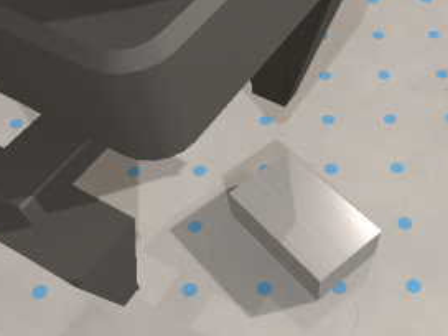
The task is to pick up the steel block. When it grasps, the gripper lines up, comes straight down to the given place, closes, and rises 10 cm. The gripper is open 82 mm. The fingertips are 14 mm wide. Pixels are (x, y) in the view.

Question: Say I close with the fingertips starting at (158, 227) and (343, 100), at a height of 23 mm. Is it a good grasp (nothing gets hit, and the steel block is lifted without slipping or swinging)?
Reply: No.
